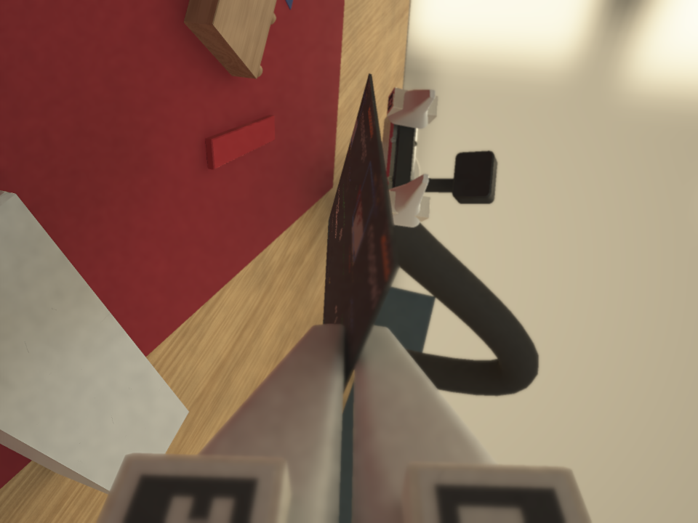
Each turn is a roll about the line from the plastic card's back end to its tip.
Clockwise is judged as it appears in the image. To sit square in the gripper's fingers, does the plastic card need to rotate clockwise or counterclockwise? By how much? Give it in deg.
counterclockwise, 13.6°
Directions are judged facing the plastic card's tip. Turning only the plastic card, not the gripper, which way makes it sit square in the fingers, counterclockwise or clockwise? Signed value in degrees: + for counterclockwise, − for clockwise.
-13.6
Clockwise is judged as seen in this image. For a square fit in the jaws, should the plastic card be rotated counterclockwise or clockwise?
counterclockwise
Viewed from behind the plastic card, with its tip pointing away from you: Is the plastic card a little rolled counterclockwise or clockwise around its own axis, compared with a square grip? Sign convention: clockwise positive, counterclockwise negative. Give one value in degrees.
13.6
